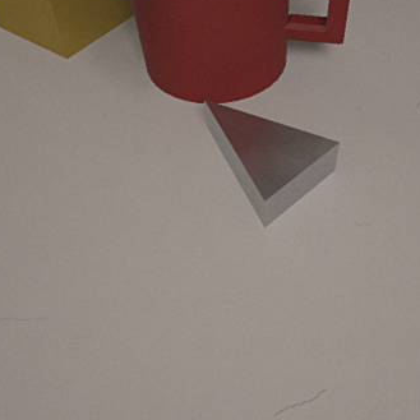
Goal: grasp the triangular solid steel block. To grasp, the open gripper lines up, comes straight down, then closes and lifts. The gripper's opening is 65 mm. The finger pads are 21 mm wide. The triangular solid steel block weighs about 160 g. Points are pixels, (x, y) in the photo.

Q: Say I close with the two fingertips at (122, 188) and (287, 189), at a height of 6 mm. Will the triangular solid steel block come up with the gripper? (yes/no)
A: no
